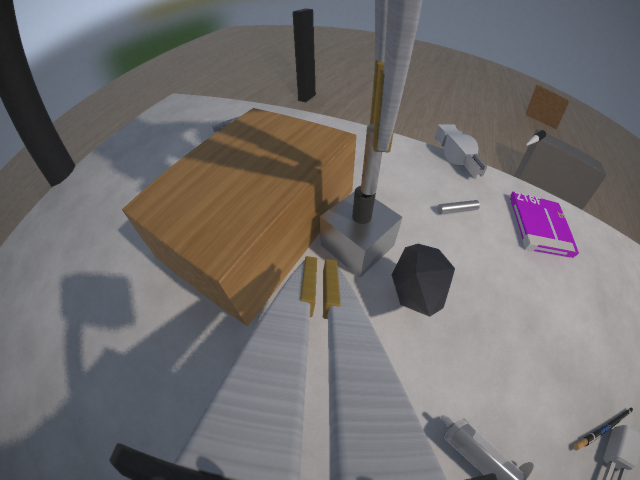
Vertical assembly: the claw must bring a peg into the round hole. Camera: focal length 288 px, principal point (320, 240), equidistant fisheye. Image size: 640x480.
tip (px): (368, 189)
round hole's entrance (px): (365, 192)
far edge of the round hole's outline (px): (365, 187)
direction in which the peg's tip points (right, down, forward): [0.02, 0.61, 0.79]
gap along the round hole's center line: 9 mm
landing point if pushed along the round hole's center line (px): (367, 200)
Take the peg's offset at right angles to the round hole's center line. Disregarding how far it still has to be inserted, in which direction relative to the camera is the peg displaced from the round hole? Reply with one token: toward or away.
toward
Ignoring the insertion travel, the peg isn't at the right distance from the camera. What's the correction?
Move it farther from the camera.
